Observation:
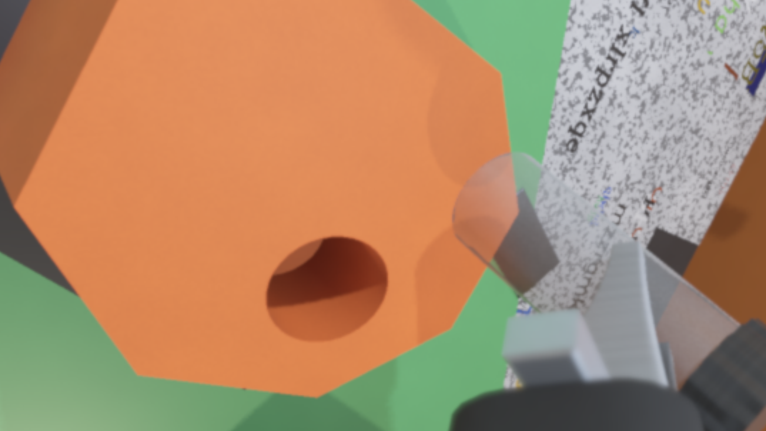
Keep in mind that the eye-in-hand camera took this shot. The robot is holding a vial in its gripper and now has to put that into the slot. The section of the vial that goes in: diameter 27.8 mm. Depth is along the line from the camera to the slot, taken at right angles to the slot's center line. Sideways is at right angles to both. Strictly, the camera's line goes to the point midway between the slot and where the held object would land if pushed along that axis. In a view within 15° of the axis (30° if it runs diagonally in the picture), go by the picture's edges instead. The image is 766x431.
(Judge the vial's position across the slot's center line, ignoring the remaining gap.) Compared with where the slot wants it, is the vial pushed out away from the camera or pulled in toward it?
Pushed out

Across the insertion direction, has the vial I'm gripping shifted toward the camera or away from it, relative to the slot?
It has shifted away from the camera.

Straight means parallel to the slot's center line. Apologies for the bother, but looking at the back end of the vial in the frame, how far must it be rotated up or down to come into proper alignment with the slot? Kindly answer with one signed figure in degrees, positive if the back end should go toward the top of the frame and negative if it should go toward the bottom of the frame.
+4°

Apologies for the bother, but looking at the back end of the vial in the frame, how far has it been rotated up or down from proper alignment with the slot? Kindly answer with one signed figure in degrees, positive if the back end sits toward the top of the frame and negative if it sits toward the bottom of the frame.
-4°

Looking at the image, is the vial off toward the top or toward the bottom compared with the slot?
It's off toward the top of the image.

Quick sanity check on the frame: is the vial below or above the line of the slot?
Above

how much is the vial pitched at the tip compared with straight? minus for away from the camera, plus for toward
+14°

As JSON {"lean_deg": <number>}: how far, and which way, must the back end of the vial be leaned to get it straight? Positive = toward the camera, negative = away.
{"lean_deg": 14}
